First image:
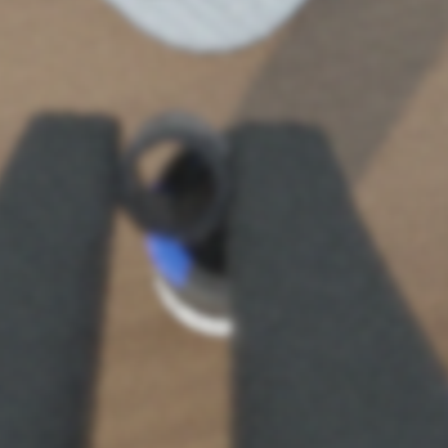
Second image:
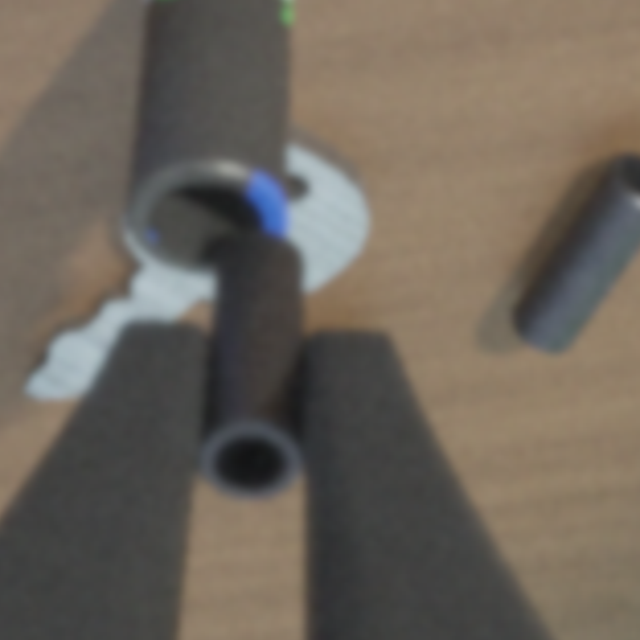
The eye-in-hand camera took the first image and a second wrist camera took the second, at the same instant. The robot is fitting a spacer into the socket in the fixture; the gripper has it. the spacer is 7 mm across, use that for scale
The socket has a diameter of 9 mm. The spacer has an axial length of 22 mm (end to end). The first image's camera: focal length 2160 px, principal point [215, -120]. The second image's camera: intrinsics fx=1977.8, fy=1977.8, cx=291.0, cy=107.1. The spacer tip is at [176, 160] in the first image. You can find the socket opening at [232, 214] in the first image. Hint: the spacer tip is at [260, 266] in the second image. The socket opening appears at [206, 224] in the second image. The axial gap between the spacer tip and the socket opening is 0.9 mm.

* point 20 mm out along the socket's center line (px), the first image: [237, 177]
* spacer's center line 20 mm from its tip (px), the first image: [174, 182]
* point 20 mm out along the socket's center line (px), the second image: [194, 440]
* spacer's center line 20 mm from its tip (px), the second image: [251, 442]
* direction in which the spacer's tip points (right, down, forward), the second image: [0.02, -0.51, 0.86]
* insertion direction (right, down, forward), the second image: [0.01, -0.68, 0.74]
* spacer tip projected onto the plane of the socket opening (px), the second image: [260, 258]
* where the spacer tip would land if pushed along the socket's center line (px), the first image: [176, 161]
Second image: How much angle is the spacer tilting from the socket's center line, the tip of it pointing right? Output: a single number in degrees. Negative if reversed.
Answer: 1
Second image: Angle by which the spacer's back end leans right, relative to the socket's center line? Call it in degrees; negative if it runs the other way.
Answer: -1
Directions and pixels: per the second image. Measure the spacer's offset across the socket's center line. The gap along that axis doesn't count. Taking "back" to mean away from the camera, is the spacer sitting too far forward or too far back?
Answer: too far back
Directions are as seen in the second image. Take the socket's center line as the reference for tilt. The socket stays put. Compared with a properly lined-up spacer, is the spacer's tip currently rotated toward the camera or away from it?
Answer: The tip is rotated 12° away from the camera.
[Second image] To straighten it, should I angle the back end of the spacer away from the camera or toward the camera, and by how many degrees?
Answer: Away from the camera, 12 degrees
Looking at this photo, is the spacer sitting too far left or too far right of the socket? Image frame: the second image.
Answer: It's sitting too far right.
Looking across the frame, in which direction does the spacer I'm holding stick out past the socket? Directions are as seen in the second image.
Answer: To the right.
